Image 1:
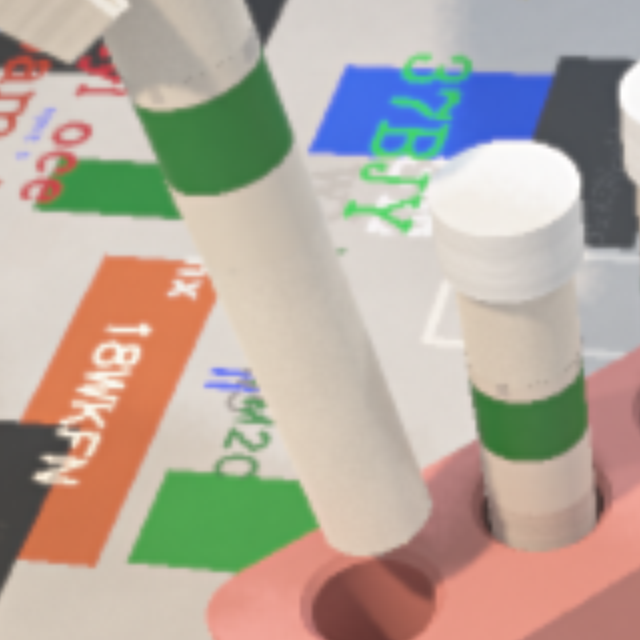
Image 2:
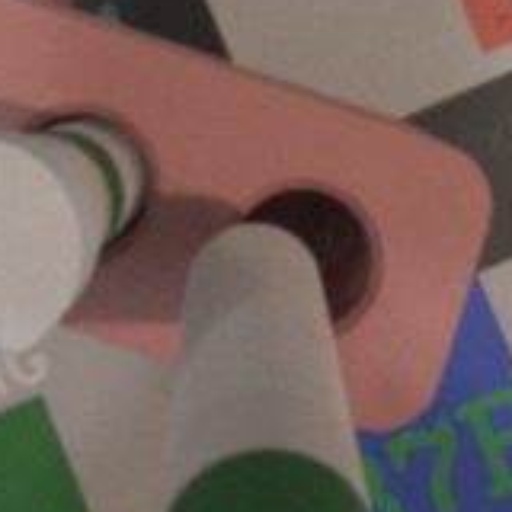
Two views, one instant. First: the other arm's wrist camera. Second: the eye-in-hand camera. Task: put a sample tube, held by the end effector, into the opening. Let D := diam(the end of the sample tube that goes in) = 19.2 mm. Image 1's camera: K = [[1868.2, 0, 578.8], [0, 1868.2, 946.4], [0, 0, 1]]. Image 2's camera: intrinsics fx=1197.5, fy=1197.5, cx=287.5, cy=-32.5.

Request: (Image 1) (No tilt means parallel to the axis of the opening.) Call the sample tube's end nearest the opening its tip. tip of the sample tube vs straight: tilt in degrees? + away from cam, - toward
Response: -4.5°
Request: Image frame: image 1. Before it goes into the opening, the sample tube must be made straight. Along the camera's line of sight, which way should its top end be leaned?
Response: Toward the camera
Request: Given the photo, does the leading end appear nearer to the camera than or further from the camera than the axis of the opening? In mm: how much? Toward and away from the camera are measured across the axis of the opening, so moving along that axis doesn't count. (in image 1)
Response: further, 5.9 mm
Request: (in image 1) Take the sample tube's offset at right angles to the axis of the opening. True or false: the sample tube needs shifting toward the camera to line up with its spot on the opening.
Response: True
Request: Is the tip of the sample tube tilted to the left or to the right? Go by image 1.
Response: The tip is tilted to the right.
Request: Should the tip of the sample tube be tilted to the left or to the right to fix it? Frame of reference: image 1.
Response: The tip should be tilted to the left.
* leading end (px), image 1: (378, 519)
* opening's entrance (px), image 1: (372, 598)
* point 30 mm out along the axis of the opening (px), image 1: (341, 468)
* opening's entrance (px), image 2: (301, 261)
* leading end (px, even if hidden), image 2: (253, 286)
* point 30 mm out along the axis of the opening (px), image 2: (303, 301)
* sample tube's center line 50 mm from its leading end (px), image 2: (262, 452)
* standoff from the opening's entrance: 12.1 mm
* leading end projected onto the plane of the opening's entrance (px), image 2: (255, 271)
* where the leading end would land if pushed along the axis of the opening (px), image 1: (390, 569)
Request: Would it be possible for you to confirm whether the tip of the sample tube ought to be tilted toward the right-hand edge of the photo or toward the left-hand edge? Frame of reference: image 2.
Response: It ought to be tilted toward the right-hand edge.
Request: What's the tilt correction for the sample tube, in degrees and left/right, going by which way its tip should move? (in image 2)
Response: 2.6° right
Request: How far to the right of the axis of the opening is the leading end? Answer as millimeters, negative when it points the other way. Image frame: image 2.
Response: -7.0
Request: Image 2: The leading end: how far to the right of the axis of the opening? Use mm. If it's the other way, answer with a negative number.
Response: -7.0
